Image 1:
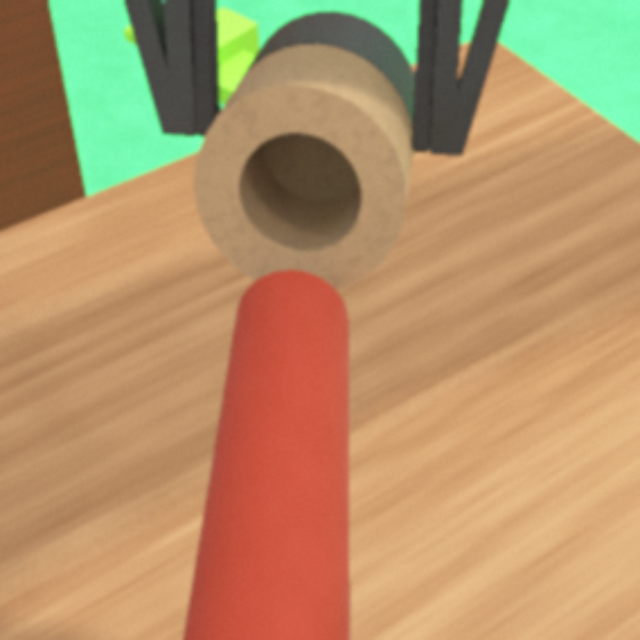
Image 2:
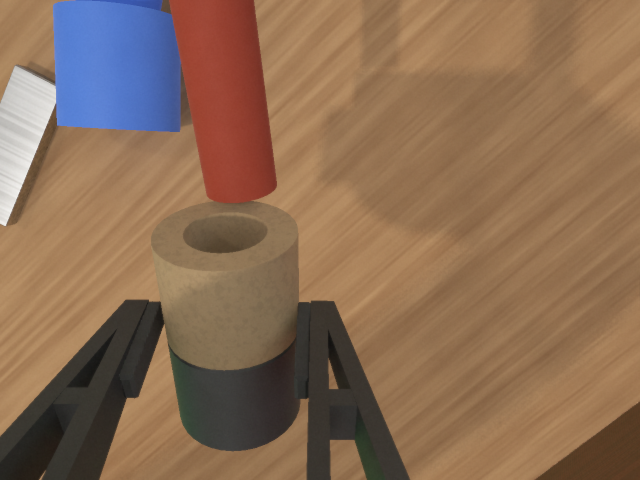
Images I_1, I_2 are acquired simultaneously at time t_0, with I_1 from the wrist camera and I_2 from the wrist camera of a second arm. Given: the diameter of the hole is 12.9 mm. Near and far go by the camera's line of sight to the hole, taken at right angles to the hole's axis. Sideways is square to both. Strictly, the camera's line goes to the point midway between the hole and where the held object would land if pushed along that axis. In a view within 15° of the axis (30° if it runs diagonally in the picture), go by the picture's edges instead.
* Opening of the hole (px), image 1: [300, 194]
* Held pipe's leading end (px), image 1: [292, 322]
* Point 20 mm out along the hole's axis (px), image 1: [274, 266]
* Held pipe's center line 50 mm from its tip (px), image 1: [270, 606]
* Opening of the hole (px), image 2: [225, 231]
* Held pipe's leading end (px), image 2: [241, 188]
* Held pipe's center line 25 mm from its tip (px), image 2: [218, 38]
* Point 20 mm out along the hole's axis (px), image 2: [214, 102]
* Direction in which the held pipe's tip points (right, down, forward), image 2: [0.08, 0.88, 0.47]
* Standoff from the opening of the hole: 0.7 mm
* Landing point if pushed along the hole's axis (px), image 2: [242, 192]
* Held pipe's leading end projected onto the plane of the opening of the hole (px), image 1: [293, 319]

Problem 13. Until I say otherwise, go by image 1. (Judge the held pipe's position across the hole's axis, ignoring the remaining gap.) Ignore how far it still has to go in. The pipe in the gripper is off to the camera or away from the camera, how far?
Away from the camera, 13.9 mm.

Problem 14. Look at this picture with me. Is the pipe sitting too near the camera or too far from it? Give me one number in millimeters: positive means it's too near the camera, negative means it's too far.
-13.9 mm

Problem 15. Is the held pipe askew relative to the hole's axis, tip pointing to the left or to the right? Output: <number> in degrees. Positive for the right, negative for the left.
-5

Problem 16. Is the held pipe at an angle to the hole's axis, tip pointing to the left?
Yes

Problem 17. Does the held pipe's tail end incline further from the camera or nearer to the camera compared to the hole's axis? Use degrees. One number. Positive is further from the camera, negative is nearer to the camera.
0

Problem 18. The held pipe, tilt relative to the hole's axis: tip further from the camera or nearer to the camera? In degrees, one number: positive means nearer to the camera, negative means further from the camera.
0

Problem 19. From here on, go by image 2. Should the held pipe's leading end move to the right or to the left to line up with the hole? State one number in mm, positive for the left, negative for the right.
3.2

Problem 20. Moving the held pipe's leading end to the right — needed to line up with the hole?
No

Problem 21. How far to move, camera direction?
14.0 mm toward the camera.

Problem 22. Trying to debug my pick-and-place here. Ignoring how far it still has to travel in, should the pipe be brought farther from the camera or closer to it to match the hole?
Closer
